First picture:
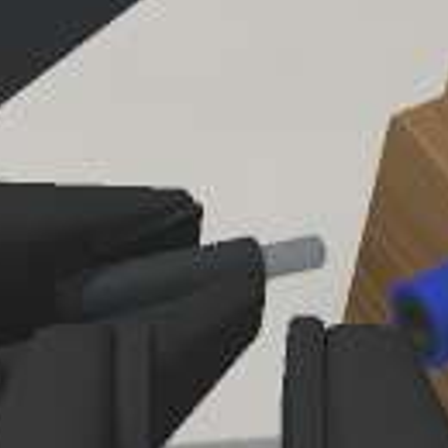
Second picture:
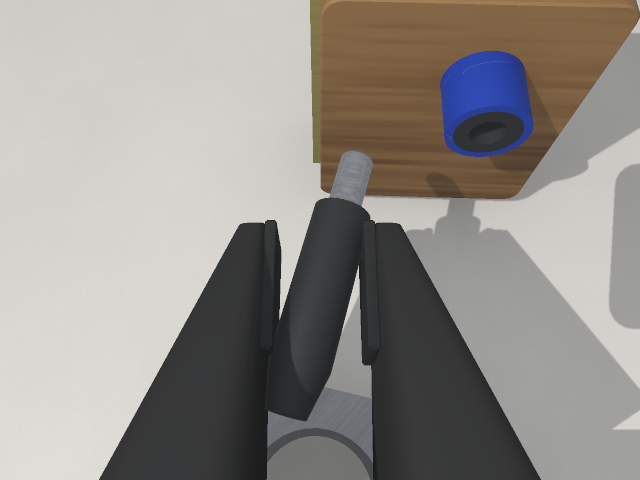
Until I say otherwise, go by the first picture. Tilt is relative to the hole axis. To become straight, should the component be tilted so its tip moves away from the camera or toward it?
It should be tilted so its tip moves away from the camera.

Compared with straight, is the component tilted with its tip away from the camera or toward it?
It's tilted with its tip toward the camera.

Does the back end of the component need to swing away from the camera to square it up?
No

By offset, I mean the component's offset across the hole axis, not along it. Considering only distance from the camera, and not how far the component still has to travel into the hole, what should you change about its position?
Move it closer to the camera

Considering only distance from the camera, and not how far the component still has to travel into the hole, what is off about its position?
It is too far from the camera

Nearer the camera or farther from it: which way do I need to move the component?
Nearer the camera.

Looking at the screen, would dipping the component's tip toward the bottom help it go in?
No

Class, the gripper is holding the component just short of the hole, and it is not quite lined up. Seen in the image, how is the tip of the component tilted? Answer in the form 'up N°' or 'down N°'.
down 11.1°

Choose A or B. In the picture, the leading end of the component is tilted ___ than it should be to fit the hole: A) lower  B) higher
A

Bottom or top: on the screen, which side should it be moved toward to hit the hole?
bottom

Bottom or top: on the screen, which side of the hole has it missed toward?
top

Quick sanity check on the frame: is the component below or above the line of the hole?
Above
